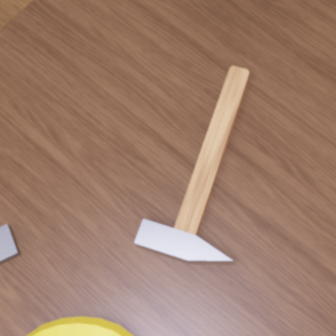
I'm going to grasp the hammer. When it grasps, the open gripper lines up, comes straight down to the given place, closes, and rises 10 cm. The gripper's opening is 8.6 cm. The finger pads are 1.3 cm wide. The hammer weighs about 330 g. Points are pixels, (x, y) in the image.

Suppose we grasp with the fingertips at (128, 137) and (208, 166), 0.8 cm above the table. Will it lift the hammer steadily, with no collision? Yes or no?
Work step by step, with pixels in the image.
Way in: a finger hits the hammer at (211, 170).
Answer: No
